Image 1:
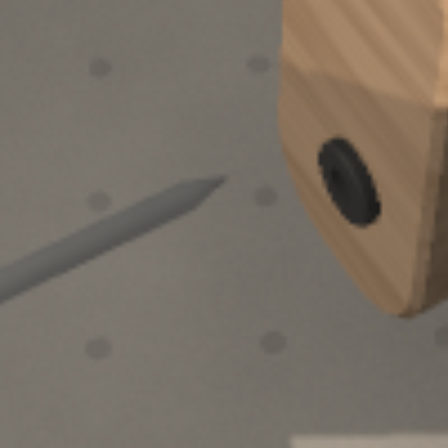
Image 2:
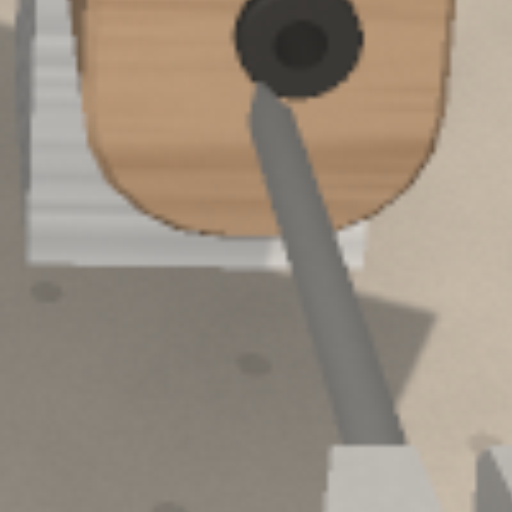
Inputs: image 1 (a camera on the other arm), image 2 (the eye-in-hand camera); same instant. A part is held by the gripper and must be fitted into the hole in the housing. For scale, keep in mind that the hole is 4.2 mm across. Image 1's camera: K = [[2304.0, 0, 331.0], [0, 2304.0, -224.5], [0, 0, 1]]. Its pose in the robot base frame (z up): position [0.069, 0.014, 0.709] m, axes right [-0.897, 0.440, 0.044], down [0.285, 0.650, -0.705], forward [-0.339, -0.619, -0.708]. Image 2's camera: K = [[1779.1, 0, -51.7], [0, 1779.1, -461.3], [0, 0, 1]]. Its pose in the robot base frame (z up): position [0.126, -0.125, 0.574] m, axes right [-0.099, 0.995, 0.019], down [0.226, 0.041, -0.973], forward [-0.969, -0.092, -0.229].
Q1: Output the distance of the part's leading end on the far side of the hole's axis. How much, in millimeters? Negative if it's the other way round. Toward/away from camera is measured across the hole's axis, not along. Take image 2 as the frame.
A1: -4.7

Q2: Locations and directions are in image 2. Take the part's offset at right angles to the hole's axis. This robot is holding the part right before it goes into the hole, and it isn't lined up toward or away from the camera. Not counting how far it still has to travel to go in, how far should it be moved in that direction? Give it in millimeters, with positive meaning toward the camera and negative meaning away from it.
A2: -4.7 mm

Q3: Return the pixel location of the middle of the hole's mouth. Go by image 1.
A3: [340, 186]

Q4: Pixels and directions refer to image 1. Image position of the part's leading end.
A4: [225, 177]

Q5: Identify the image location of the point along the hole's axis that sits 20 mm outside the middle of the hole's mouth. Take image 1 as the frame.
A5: [175, 267]

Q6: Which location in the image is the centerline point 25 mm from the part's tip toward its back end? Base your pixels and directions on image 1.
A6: [10, 281]

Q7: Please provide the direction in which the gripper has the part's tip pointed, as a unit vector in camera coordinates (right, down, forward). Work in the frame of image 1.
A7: [0.85, -0.35, 0.40]

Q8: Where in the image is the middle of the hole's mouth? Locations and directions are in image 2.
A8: [300, 45]

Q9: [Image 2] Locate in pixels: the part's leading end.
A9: [259, 84]

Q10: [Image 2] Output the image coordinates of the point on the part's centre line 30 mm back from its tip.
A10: [351, 371]

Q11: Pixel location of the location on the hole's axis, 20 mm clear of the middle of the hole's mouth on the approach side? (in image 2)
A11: [358, 196]

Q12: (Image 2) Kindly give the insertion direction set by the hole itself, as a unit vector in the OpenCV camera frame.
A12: [0.00, -0.23, 0.97]

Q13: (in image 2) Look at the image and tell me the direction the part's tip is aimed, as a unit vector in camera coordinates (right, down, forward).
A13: [0.00, -0.23, 0.97]

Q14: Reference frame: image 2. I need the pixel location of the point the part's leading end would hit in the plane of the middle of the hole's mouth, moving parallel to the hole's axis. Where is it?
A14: [234, 9]

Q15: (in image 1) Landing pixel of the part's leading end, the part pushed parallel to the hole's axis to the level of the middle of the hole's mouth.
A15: [315, 134]
